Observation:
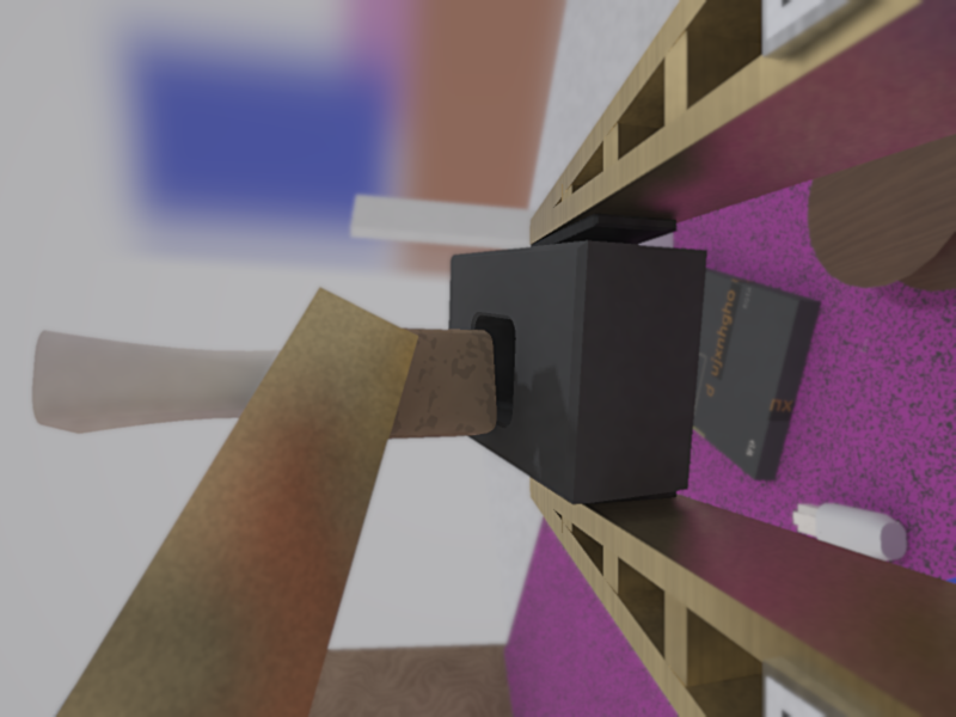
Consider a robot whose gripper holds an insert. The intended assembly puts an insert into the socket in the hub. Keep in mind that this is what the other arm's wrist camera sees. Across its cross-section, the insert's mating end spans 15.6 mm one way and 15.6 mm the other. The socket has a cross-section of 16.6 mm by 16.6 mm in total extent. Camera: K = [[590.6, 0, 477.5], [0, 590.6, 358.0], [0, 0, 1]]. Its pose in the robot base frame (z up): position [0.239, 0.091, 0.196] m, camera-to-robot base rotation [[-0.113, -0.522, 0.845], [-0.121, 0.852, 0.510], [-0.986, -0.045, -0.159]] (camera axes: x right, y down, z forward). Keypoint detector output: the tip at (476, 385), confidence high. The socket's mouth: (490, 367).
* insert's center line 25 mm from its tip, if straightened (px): (316, 391)
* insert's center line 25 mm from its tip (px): (315, 386)
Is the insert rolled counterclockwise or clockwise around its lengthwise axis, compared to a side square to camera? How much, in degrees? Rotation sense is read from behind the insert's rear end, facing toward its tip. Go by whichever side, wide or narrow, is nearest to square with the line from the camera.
8 deg counterclockwise
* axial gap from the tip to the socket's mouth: 2.9 mm
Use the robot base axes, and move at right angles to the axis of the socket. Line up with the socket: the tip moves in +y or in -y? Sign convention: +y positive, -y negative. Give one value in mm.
-1.9
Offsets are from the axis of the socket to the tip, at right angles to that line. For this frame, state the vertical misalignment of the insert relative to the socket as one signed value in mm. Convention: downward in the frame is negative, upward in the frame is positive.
-2.9 mm
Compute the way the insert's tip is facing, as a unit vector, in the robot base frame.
[0.20, 0.09, -0.98]
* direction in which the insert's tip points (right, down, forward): [0.93, 0.01, 0.37]
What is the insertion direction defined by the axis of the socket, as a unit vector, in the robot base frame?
[0.24, 0.08, -0.97]
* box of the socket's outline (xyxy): [469, 313, 515, 428]
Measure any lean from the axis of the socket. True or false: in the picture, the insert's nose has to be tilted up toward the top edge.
True
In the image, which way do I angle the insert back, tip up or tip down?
Tip up
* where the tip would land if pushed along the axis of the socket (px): (493, 385)
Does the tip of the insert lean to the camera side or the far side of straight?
It leans to the camera side, by 2°.
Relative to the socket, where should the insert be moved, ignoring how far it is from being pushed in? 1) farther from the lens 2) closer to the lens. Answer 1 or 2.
1
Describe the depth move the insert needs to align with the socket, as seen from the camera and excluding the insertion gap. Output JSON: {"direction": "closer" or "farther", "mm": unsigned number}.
{"direction": "farther", "mm": 1.0}
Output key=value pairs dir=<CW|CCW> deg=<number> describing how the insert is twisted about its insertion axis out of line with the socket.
dir=CCW deg=17
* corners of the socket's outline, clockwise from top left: (472, 313), (515, 320), (510, 428), (469, 406)
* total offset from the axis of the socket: 3.1 mm
